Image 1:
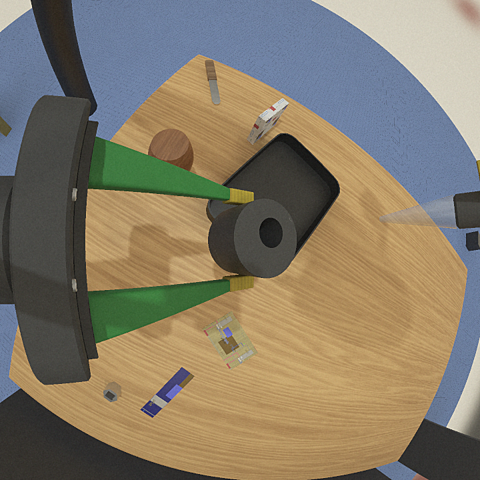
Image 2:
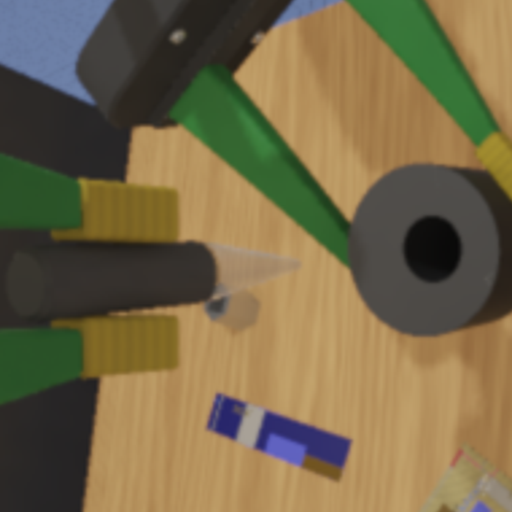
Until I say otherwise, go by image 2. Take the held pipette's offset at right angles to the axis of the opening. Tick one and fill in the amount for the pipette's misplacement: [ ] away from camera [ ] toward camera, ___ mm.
Toward camera, 2.1 mm

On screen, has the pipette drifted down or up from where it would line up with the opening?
Down
